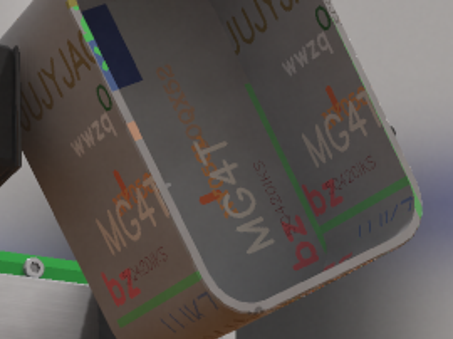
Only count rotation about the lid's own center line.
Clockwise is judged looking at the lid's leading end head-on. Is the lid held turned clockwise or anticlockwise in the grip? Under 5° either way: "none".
Anticlockwise
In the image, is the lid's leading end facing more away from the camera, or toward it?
Toward
